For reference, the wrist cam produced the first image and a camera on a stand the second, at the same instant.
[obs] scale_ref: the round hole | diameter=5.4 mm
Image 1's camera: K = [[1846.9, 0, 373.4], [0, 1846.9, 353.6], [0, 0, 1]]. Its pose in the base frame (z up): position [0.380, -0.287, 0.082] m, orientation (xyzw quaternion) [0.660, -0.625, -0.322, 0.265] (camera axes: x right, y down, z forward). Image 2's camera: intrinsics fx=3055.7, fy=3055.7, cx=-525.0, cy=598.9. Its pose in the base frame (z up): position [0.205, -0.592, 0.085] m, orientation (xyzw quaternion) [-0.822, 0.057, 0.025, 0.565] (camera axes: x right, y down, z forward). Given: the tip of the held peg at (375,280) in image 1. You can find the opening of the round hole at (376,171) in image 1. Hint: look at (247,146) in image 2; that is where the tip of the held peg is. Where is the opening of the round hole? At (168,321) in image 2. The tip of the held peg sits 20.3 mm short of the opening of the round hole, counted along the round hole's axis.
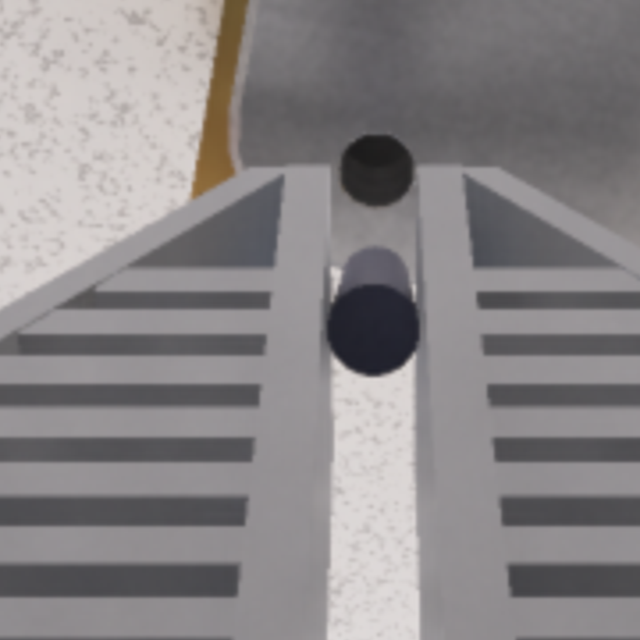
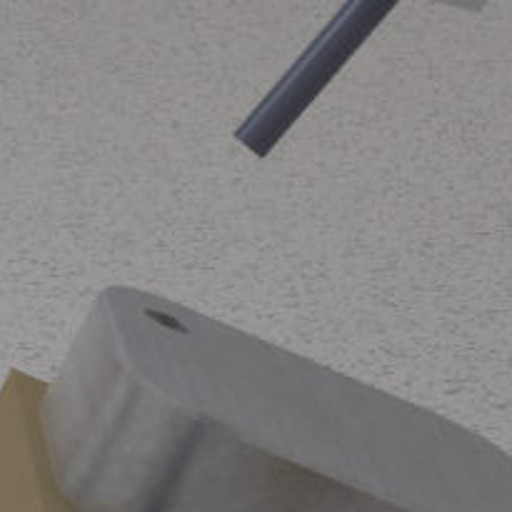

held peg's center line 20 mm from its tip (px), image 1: (374,308)
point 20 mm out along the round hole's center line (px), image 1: (376,261)
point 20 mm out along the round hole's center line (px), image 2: (255,152)
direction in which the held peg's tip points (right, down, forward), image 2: [-0.60, 0.74, 0.30]
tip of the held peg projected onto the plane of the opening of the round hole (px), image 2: (158,317)
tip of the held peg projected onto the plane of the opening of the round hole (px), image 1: (375,186)

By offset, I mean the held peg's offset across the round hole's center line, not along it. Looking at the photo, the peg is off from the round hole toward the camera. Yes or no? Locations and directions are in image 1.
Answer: No

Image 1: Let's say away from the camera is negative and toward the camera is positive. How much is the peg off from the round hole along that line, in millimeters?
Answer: -1.1 mm

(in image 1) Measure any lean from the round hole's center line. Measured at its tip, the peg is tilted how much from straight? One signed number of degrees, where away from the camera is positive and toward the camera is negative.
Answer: +15°
